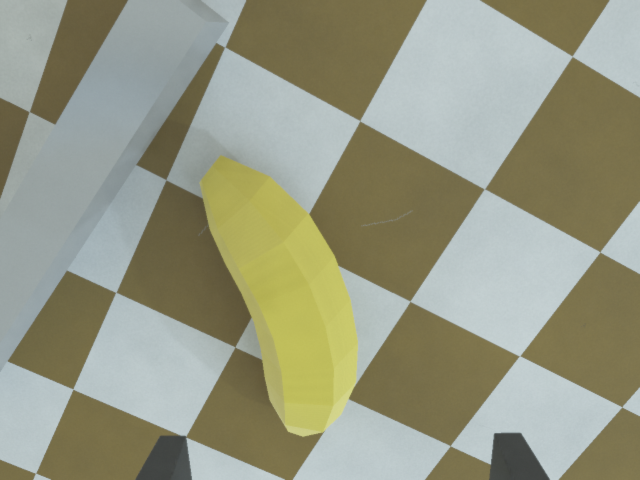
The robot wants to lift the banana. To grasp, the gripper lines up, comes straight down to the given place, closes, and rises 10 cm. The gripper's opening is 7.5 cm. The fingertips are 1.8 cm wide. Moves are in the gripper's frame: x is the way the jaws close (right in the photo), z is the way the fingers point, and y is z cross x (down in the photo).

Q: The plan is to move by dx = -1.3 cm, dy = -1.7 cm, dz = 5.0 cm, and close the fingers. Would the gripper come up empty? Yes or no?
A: No

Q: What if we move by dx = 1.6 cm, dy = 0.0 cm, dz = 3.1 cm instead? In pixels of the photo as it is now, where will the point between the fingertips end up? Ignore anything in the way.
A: (392, 387)

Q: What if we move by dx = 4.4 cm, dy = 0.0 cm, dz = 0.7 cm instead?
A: (508, 443)

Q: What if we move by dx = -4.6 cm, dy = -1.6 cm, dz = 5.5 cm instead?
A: (199, 305)

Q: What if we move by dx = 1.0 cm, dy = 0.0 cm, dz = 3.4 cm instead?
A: (371, 382)

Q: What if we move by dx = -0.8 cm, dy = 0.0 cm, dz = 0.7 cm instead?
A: (307, 444)
